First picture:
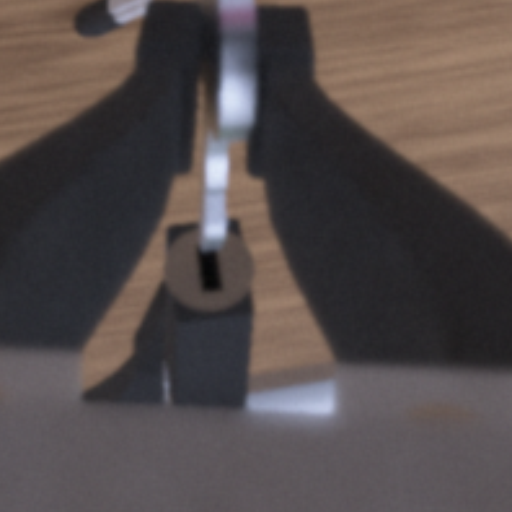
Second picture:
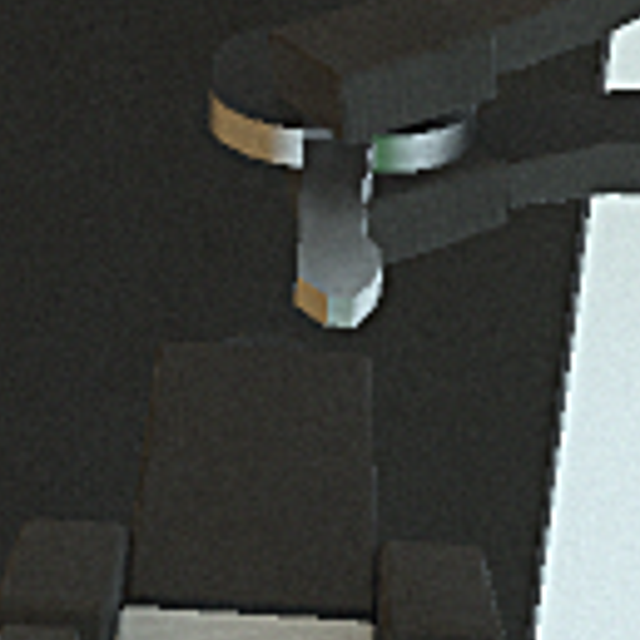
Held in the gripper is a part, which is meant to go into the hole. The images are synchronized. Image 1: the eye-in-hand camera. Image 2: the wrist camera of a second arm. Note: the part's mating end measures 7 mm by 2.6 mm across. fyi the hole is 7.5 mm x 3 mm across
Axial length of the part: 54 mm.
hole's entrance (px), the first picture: (209, 268)
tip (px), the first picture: (210, 242)
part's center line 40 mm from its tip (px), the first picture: (221, 25)
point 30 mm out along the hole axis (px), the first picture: (215, 125)
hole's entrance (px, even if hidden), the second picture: (260, 412)
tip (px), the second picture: (340, 312)
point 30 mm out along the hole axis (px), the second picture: (272, 223)
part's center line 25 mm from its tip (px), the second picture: (342, 171)
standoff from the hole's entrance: 13.9 mm
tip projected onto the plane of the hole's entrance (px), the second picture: (339, 406)
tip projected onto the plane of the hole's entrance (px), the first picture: (207, 305)
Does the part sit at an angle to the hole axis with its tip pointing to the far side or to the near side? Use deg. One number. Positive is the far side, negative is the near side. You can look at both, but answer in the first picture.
0
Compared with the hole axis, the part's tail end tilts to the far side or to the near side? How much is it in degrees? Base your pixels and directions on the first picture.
0°
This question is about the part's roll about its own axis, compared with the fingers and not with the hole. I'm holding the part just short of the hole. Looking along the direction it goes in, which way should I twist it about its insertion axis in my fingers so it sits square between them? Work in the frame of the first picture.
Clockwise
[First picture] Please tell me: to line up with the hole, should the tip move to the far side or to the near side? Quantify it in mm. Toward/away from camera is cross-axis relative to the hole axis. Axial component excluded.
far side, 5.8 mm
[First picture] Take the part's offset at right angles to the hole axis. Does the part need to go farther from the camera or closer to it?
Farther from the camera, by 5.8 mm.
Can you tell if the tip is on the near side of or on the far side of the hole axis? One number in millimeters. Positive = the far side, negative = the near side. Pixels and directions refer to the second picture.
-0.7
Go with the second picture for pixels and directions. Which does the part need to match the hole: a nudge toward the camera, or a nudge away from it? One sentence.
It needs a nudge away from the camera.
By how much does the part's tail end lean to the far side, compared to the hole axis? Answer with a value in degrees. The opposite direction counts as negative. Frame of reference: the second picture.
0
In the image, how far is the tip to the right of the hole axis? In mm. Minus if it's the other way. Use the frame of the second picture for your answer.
5.7
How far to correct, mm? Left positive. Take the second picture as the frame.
5.7 mm
